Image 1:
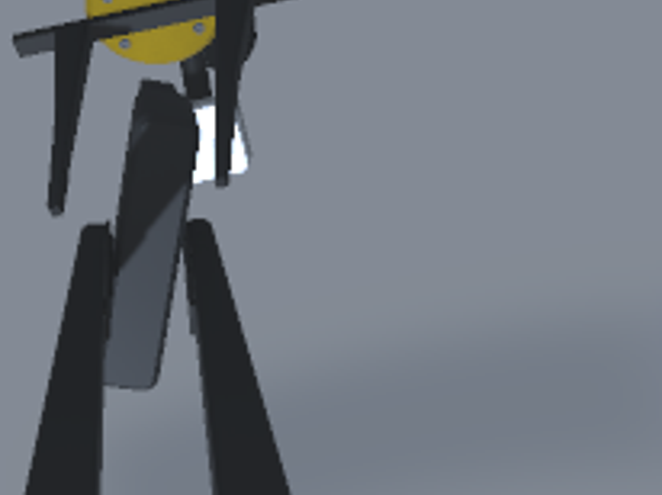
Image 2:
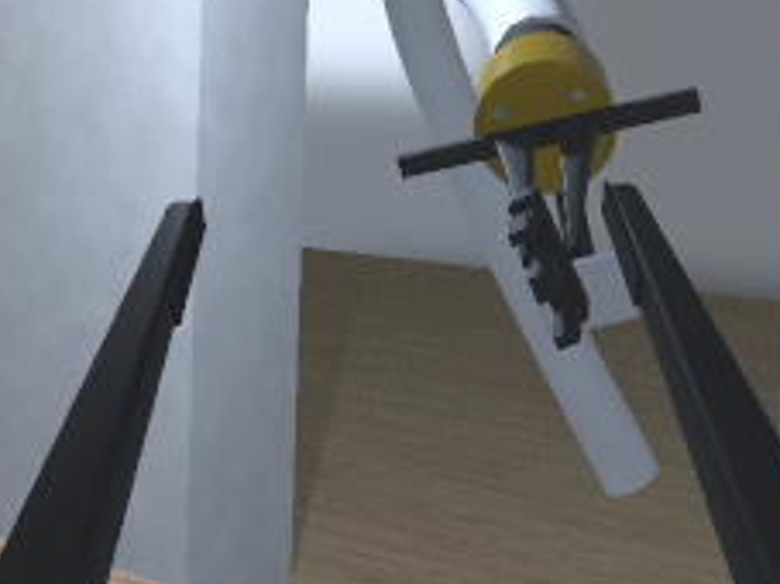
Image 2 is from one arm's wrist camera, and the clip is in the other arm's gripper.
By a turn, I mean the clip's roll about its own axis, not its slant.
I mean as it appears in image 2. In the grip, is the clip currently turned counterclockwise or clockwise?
Counterclockwise
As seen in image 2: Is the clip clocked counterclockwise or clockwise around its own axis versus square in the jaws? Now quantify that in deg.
11° counterclockwise
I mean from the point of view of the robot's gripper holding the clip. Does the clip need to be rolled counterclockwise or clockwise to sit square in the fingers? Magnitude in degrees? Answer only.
11° counterclockwise
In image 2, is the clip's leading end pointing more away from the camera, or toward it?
Toward
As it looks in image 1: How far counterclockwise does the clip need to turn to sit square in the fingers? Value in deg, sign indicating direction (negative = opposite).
11
